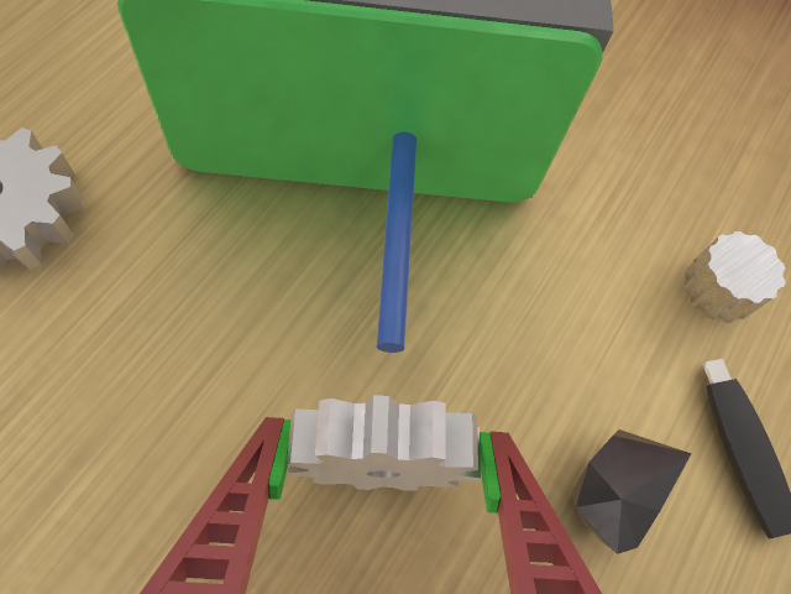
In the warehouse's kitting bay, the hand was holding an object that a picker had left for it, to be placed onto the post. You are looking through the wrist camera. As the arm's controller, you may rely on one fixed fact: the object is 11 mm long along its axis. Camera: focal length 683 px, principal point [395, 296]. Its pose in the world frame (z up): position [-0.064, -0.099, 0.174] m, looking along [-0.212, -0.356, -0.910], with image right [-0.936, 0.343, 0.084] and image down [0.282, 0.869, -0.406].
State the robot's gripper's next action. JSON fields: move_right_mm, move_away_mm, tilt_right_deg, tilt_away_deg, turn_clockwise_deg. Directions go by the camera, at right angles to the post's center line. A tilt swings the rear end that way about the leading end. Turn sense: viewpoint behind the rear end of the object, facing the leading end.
{"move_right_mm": 0.0, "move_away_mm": 0.0, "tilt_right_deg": -2, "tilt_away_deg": 1, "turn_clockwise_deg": 0}
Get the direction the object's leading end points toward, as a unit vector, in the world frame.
[-0.37, -0.93, -0.02]
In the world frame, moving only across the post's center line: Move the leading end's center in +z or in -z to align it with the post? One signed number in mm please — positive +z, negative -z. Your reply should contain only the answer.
0.0
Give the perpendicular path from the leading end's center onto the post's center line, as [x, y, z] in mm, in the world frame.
[0.0, 0.0, 0.0]
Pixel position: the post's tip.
[390, 347]
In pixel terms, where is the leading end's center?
[385, 423]
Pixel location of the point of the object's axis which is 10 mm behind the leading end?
[383, 469]
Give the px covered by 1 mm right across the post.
4.4
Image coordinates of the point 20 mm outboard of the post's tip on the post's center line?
[384, 434]
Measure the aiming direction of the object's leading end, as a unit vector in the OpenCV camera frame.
[0.03, -0.91, 0.42]
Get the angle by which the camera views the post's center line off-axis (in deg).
70°
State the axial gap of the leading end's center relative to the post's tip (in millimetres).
17.6 mm
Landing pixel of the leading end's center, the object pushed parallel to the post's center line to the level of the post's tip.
[390, 347]
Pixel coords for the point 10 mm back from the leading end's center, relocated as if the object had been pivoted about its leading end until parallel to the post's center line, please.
[382, 469]
